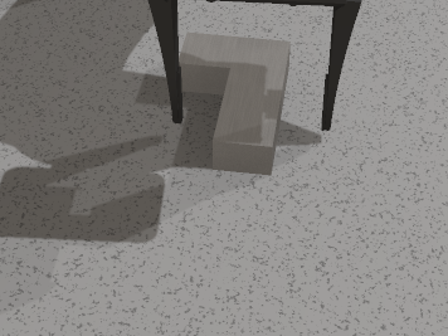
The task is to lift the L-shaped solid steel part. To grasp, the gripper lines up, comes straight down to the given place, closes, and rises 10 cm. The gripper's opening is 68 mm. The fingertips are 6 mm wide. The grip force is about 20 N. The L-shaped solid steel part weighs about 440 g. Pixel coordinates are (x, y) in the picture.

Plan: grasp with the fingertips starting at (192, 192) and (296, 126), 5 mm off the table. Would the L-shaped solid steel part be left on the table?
Yes.
